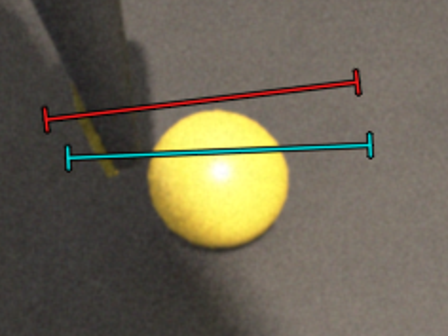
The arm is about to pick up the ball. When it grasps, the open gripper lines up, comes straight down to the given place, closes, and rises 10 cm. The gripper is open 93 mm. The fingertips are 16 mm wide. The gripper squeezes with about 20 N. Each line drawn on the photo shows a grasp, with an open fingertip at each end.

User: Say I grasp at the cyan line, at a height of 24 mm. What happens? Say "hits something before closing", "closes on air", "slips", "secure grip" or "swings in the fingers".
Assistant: secure grip
